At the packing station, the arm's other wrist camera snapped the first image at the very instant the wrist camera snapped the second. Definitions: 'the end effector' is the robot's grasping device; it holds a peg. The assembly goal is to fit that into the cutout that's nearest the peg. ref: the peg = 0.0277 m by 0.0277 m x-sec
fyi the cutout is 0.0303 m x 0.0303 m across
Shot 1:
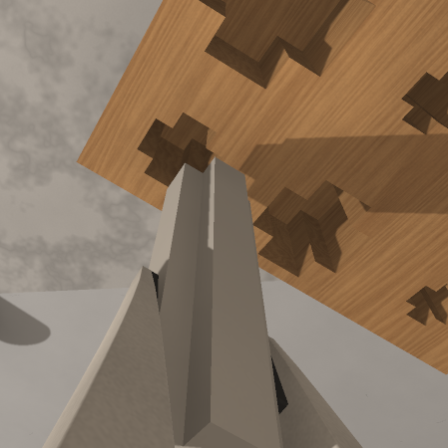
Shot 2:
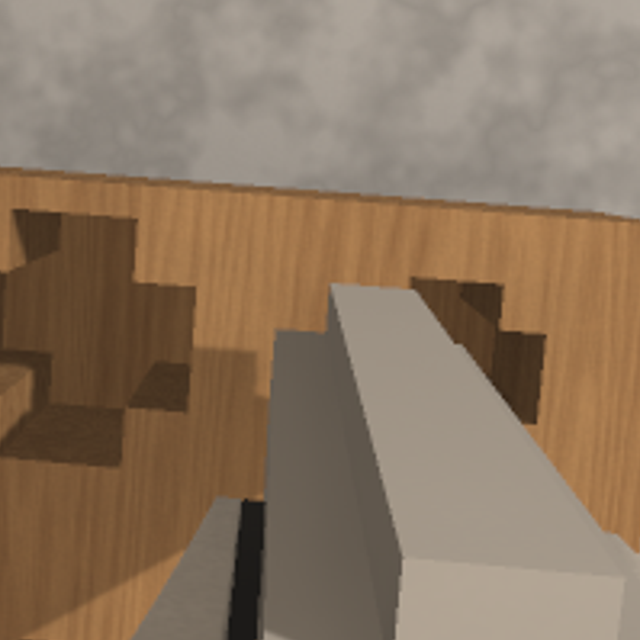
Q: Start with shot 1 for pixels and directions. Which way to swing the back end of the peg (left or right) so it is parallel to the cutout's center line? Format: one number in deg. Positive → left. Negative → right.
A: 1
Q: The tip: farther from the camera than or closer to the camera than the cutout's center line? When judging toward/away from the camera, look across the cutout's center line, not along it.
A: Farther
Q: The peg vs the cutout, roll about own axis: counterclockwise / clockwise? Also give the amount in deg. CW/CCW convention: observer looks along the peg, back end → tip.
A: 0°
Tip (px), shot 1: (207, 195)
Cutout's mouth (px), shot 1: (178, 153)
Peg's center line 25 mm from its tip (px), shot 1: (206, 228)
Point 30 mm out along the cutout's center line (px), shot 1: (171, 187)
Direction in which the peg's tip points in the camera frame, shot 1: [0.18, -0.46, 0.87]
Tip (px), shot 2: (363, 377)
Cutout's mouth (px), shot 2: (448, 371)
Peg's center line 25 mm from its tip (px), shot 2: (376, 420)
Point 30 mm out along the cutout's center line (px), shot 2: (477, 411)
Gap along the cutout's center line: 17.7 mm
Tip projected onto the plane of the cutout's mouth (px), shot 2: (357, 357)
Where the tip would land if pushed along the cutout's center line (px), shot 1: (209, 174)
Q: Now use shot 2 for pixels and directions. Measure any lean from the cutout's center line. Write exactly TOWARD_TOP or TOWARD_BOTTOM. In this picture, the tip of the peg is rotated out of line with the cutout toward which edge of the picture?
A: TOWARD_TOP
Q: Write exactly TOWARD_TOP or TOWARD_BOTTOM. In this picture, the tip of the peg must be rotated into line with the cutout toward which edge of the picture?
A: TOWARD_BOTTOM
